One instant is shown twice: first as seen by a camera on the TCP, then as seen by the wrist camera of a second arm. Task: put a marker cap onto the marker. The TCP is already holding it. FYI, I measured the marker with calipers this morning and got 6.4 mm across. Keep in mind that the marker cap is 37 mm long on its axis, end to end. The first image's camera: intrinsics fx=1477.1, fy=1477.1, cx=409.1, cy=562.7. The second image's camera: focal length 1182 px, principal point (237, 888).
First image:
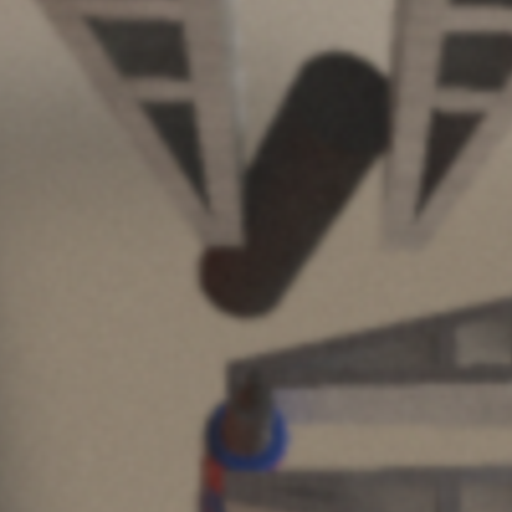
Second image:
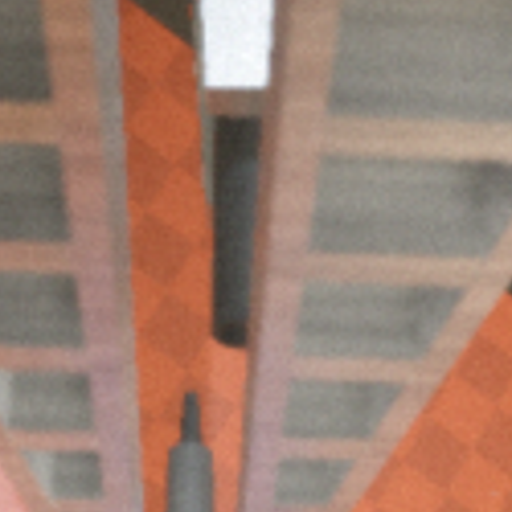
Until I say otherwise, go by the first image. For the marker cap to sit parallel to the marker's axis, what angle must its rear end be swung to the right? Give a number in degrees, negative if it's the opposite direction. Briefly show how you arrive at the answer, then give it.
Leading end at (240, 278)
30 mm back along its center line: (324, 139)
If it were straight, that would be at (257, 131)
The difference has a component of 67.9 px to the right
At about 10.94 px/mm, that's 67.9 / 10.94 = 6.2 mm
Its rear end leans asin(6.2 / 30) = 12° that way, so its leading end points to the left
Final answer: -12
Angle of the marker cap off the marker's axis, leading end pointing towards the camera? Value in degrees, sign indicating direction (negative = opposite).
+2
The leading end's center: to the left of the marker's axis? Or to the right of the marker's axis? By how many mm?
Left, 3.1 mm
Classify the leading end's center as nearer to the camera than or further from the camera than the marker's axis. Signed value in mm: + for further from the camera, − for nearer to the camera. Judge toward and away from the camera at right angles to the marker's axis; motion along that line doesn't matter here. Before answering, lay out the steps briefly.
The first image: leading end at (240, 278), marker at (255, 375)
The second image: leading end at (250, 336), marker at (191, 395)
Let g be the gap along the axis, d the offset away from the first image's camera, and s the offset to the right in the first image
s ≈ -3.1 mm
In the first image it looks 10.3 mm out along the axis: 0.39 g + 0.92 d + 0.02 s = 10.3
In the second image it looks 7.1 mm out along the axis: 0.86 g + 0.06 d + 0.5 s = 7.1
Solving: g = 9.6 mm, d = 7.2 mm
Final answer: +7.2
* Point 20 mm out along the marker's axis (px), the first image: (267, 300)
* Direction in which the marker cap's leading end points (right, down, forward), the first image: [-0.36, 0.26, 0.90]
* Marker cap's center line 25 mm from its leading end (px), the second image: (254, 132)
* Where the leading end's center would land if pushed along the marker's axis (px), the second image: (250, 406)
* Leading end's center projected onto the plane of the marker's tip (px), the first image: (236, 315)
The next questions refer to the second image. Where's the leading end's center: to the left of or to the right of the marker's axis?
Right
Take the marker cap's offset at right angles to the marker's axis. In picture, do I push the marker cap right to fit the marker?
No
